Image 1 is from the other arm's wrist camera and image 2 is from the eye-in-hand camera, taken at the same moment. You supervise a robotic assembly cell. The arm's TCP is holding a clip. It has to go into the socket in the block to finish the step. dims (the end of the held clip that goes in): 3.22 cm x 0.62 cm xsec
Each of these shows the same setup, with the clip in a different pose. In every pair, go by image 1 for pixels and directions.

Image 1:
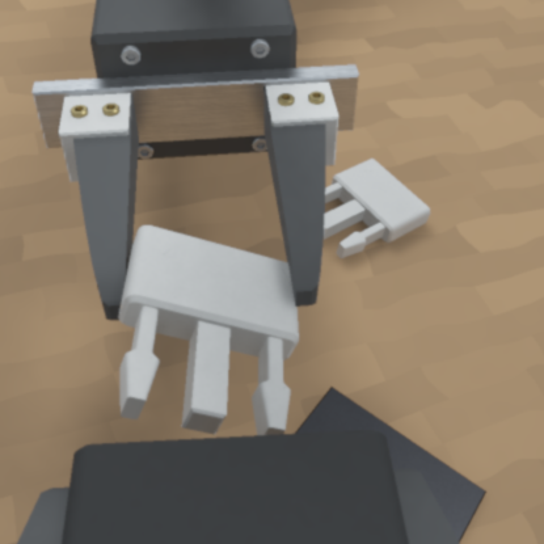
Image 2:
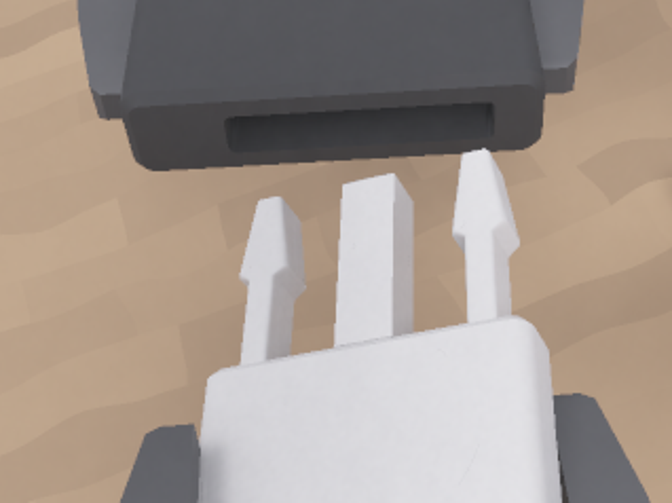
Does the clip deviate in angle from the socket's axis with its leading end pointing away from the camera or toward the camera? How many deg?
Toward, 2°
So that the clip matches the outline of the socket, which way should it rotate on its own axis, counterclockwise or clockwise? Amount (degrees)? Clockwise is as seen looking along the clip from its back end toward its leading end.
Clockwise, 20°
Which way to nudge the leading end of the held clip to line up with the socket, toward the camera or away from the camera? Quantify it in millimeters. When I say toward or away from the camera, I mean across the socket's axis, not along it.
Toward, 2 mm
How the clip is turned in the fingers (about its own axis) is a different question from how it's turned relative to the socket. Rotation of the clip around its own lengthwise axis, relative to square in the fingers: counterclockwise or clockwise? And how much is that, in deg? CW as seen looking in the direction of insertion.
Counterclockwise, 21°
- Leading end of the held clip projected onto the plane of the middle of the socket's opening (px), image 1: (203, 464)
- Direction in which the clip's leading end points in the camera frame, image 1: [0.01, 0.65, -0.76]

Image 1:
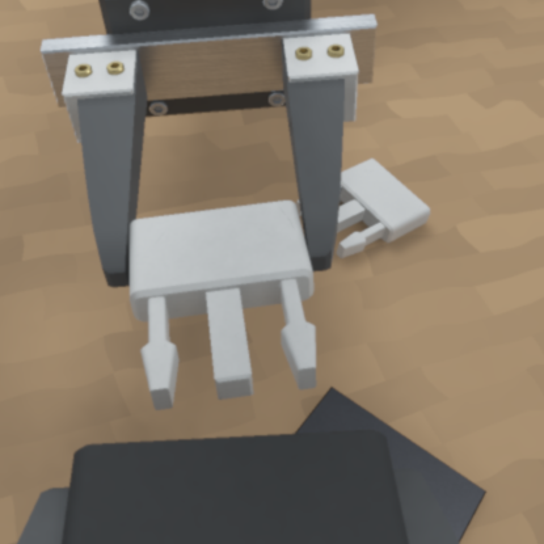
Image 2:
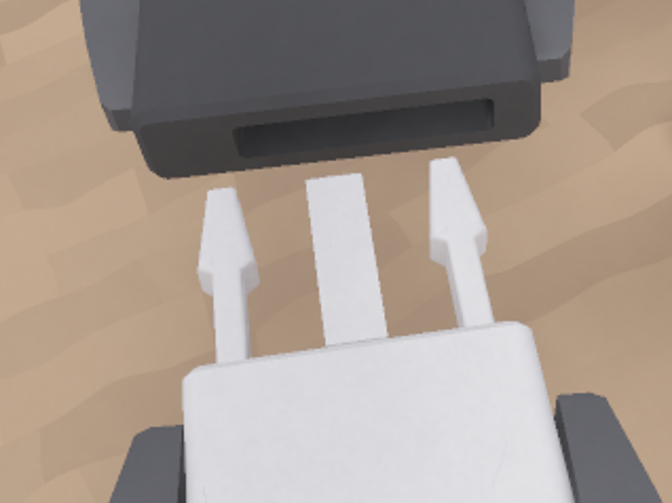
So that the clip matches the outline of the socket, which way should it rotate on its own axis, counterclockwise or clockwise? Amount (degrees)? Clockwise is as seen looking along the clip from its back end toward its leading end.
Counterclockwise, 4°
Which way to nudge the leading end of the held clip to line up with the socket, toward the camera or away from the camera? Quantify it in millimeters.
Away, 4 mm
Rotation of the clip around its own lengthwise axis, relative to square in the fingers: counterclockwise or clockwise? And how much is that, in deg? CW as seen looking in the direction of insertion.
0°
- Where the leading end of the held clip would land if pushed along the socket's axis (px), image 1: (237, 443)
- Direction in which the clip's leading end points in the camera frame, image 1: [0.13, 0.67, -0.73]

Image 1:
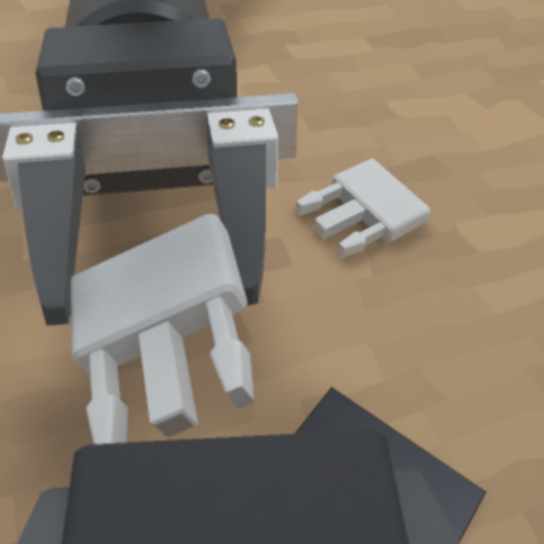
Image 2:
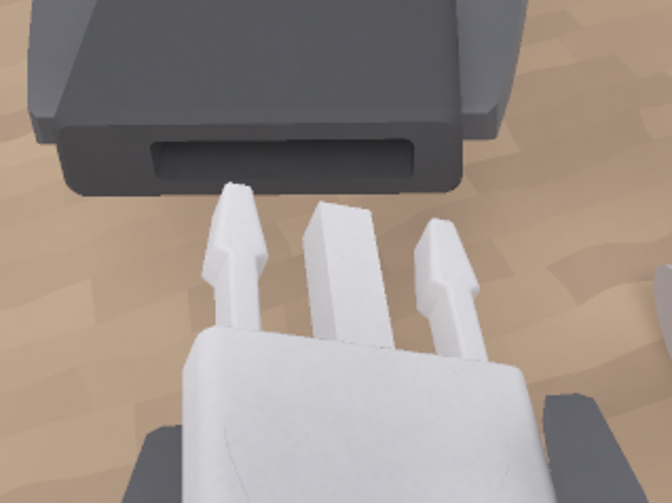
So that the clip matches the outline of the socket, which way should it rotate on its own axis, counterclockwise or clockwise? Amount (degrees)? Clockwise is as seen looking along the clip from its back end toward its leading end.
Counterclockwise, 23°
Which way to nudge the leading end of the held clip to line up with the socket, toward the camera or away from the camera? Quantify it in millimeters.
Toward, 3 mm
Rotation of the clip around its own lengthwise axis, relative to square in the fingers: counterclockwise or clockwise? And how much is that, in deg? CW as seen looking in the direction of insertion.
Clockwise, 23°
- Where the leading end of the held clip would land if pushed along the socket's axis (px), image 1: (173, 467)
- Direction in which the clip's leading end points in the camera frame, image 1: [0.22, 0.66, -0.71]

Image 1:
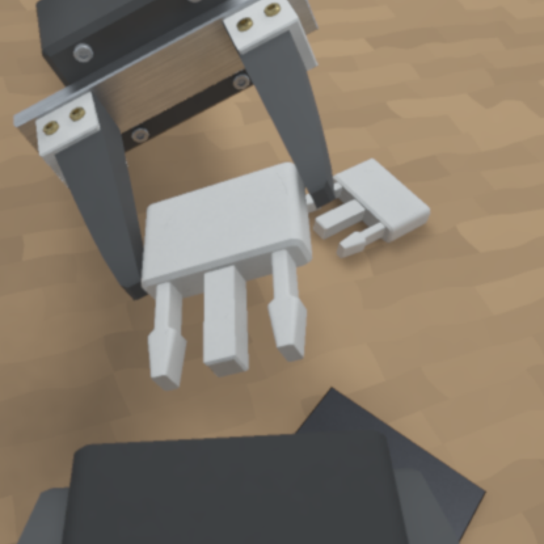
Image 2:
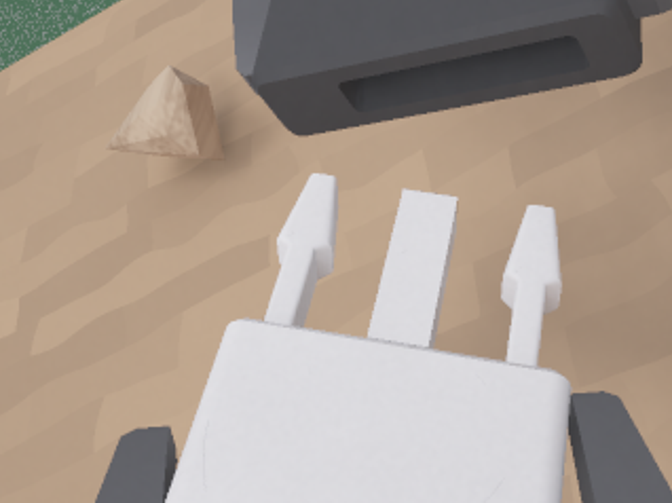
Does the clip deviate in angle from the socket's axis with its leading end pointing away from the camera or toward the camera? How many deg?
Away, 8°
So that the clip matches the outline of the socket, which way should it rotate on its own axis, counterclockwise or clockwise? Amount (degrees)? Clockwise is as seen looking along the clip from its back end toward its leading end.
Counterclockwise, 23°
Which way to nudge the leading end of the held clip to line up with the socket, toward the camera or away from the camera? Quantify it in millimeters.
Toward, 1 mm
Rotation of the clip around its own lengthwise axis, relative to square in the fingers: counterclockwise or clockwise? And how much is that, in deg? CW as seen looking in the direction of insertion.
Clockwise, 1°
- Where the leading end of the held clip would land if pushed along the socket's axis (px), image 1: (229, 459)
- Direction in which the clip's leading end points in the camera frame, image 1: [0.04, 0.78, -0.63]

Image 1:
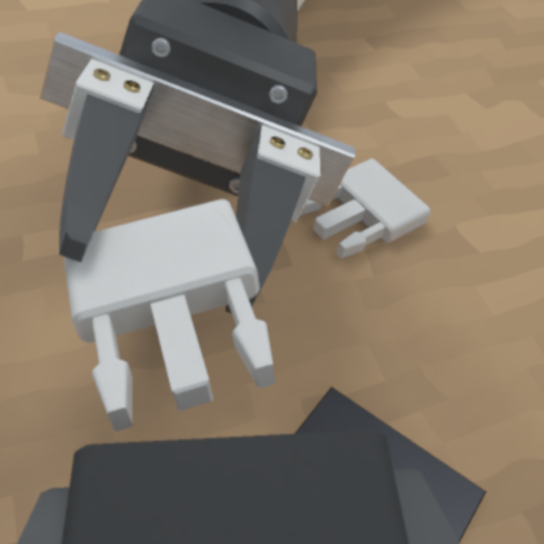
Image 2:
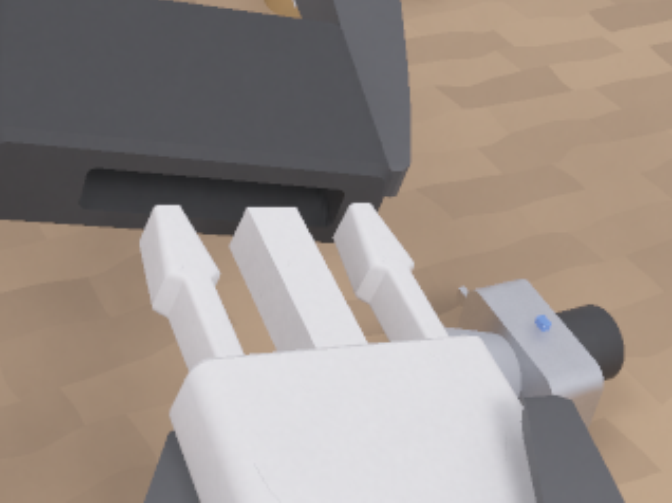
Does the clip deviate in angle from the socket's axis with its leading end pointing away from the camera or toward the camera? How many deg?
Toward, 1°
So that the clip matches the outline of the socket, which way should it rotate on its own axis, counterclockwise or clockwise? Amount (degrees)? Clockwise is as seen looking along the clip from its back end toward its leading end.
Counterclockwise, 6°
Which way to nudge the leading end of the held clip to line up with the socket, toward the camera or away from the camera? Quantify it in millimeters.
Away, 5 mm
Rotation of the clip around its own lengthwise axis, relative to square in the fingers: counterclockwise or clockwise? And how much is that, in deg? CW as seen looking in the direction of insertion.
Clockwise, 28°
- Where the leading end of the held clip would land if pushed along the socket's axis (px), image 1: (193, 442)
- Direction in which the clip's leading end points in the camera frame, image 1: [0.28, 0.65, -0.71]
